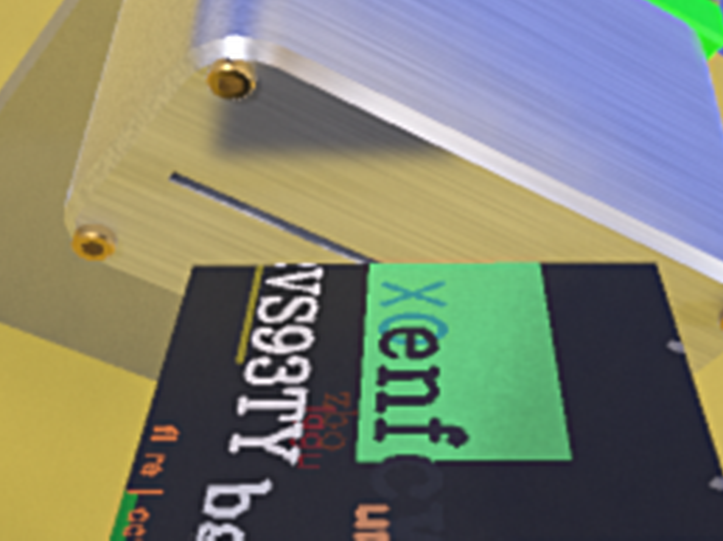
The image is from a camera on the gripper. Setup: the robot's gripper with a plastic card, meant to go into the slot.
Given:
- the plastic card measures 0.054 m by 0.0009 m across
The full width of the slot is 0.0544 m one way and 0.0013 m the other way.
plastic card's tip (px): [424, 265]
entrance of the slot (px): [363, 259]
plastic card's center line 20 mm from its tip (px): [425, 373]
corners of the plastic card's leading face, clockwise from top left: [204, 263], [644, 260], [644, 267], [205, 270]
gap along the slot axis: 8.5 mm
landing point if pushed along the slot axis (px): [424, 208]
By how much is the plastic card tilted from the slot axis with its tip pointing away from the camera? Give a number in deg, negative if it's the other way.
+20
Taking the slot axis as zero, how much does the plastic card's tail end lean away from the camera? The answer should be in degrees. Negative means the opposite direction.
-20
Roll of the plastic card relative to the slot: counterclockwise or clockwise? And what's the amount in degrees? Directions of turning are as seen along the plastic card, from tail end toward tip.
35° counterclockwise
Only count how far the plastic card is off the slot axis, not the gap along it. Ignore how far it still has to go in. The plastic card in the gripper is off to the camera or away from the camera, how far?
To the camera, 9.8 mm.
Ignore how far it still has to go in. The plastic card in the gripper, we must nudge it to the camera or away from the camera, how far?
Away from the camera, 9.8 mm.
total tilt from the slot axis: 20°
